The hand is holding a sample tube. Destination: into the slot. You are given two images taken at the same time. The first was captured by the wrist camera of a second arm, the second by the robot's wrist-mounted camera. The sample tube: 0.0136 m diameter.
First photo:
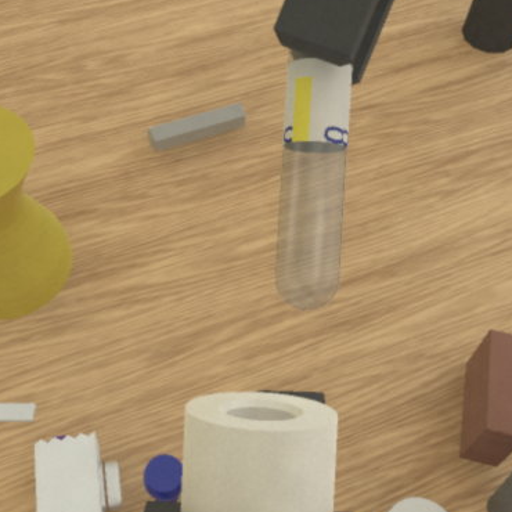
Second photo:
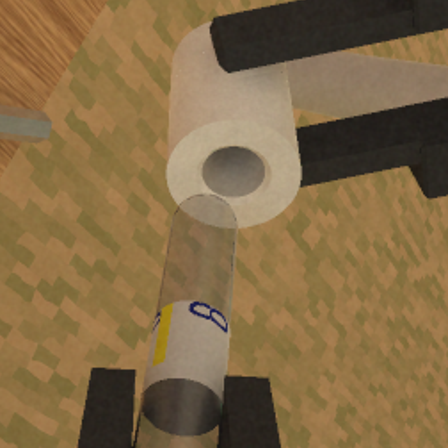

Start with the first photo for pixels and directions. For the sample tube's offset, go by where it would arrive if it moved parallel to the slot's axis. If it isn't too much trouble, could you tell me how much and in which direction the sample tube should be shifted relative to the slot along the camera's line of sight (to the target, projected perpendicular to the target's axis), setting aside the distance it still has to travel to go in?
5 mm toward the camera
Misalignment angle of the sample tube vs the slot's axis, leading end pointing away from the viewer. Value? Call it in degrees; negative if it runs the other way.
-5
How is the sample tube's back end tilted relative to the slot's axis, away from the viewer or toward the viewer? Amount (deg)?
5 degrees away
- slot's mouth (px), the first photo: (260, 409)
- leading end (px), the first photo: (305, 309)
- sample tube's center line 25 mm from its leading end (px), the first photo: (312, 191)
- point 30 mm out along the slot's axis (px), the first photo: (267, 263)
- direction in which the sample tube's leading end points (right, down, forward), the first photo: [-0.06, 1.00, -0.05]
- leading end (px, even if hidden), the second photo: (207, 206)
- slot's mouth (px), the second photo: (233, 175)
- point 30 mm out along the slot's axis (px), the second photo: (238, 266)
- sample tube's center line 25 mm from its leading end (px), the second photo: (196, 291)
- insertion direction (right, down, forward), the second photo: [0.04, -0.50, 0.87]
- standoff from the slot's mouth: 20 mm
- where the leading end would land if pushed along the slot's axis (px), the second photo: (206, 148)
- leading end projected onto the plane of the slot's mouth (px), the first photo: (300, 405)
